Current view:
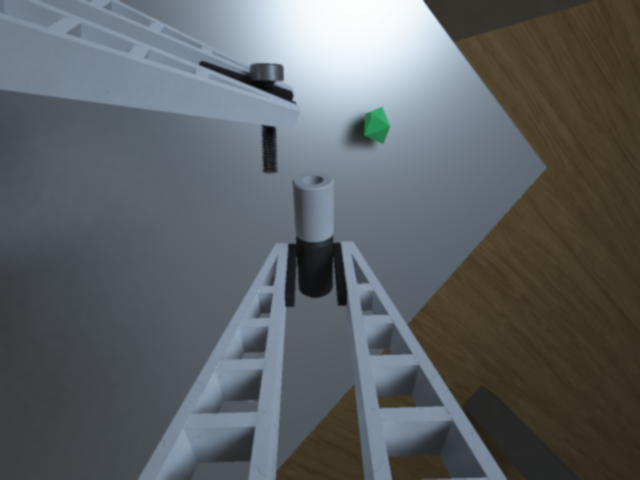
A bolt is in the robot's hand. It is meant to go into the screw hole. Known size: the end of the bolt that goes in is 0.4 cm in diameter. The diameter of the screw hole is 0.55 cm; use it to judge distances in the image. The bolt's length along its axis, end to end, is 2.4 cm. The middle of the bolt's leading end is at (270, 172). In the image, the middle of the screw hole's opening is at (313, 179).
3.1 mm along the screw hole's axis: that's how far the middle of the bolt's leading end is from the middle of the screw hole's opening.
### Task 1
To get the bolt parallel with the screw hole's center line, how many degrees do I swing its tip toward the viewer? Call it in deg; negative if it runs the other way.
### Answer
-11

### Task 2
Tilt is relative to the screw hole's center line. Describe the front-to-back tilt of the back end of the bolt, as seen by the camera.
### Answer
Leaning away from the camera

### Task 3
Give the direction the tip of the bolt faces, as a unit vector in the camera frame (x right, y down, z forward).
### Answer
[-0.01, 0.93, 0.36]

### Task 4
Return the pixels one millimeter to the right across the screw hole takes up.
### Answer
3.9

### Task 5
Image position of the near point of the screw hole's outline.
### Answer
(313, 184)

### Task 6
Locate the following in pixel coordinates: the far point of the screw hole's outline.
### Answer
(312, 175)

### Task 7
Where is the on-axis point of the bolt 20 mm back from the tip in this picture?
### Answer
(267, 84)

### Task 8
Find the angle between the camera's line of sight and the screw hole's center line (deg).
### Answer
66°

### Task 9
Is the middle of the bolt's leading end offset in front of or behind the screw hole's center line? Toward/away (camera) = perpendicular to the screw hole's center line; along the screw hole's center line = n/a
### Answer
In front

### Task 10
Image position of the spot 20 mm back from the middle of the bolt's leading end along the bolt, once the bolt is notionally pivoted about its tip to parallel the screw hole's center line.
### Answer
(262, 86)

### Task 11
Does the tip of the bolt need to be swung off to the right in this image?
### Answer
Yes.

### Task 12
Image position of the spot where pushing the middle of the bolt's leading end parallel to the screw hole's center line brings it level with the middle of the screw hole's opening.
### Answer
(271, 183)

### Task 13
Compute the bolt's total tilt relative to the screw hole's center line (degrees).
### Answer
12°
